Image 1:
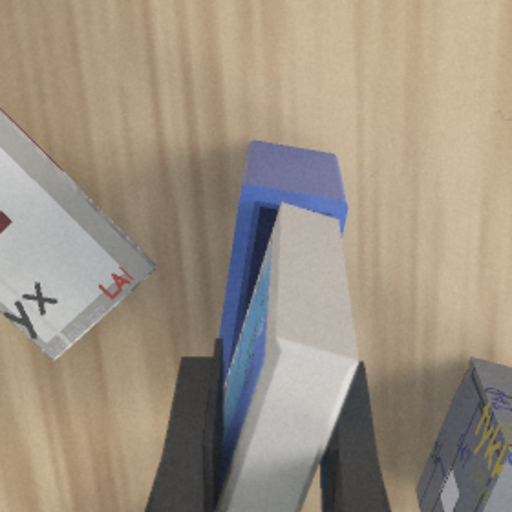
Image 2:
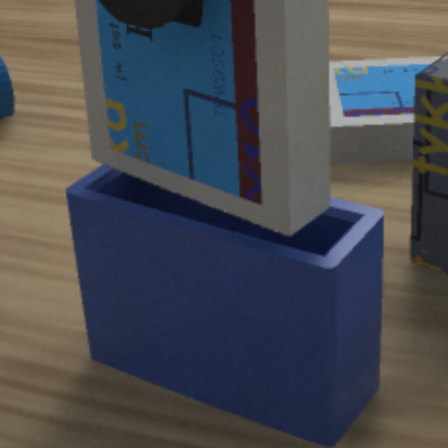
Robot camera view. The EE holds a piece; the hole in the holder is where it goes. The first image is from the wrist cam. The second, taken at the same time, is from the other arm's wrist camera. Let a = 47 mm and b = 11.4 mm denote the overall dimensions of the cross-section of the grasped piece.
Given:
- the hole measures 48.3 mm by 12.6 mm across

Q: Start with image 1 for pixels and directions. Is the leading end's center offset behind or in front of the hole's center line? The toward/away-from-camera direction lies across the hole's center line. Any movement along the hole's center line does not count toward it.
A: In front
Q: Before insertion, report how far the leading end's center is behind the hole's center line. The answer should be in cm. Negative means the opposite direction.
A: -0.29
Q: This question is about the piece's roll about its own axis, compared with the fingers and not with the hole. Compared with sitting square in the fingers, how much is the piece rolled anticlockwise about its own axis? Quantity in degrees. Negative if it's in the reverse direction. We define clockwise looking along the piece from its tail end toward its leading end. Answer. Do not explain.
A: -15
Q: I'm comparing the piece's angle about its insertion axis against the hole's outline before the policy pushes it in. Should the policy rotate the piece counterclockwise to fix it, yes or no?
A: Yes.
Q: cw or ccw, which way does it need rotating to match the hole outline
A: ccw
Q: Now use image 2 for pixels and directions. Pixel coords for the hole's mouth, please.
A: [218, 201]
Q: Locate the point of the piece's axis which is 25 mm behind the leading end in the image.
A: [196, 59]
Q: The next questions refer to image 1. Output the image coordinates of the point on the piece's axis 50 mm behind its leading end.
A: [268, 443]
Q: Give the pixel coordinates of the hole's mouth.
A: [271, 327]
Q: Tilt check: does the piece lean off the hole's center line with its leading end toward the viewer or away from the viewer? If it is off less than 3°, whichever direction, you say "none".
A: none
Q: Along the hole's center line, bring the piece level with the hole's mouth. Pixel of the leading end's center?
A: [274, 314]
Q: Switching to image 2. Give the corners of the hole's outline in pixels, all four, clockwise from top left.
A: [93, 186], [133, 159], [355, 216], [321, 251]
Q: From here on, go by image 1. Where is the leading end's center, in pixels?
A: [274, 318]
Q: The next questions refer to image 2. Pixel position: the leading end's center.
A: [204, 187]
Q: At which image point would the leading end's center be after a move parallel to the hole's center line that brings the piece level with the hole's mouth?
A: [205, 198]
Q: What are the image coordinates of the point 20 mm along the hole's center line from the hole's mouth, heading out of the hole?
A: [212, 100]
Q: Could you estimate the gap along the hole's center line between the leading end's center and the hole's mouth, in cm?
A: 0.22 cm
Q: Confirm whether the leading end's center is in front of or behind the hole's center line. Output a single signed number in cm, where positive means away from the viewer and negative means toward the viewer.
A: 0.17
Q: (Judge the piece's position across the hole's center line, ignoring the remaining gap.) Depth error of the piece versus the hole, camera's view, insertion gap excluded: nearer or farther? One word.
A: farther
